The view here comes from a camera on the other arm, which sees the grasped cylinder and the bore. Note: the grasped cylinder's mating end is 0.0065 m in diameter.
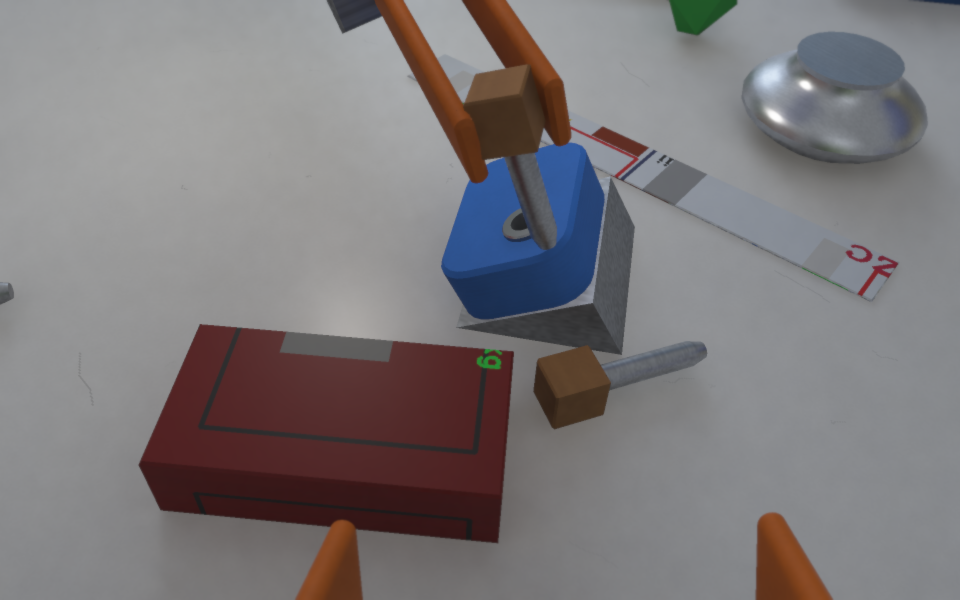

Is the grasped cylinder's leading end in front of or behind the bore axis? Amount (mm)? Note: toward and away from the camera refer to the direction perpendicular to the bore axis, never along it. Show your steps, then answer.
Tip at (547, 243), bore at (524, 220)
Gap along the axis ≈ 0.9 mm
Pushed straight in, it lands at (548, 246)
Its miss has a component of 34.4 px toward the viewer
Scale that way ≈ 2.32 px/mm
Offset = 34.4 / 2.32 = 14.8 mm
=> 14.8 mm in front
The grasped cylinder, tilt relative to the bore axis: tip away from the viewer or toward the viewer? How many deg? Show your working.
If it were straight, the grasped cylinder would be seen about 55° from end-on
It's seen about 52° from end-on
Its back end leans 55 - 52 = 3° toward the viewer, so its tip points away from the viewer
=> 3° away
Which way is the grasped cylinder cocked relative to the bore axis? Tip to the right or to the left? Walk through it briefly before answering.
Tip at (547, 243)
30 mm back along its center line: (513, 136)
If it were straight, that would be at (495, 140)
The difference has a component of 17.8 px to the right
At about 4.76 px/mm, that's 17.8 / 4.76 = 3.7 mm
Its back end leans asin(3.7 / 30) = 7° that way, so its tip points to the left
=> left
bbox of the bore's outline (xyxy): [510, 210, 538, 230]
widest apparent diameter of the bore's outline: 30 px
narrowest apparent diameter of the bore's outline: 16 px
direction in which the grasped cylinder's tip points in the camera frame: [0.29, 0.70, 0.65]
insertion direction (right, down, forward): [0.42, 0.69, 0.59]
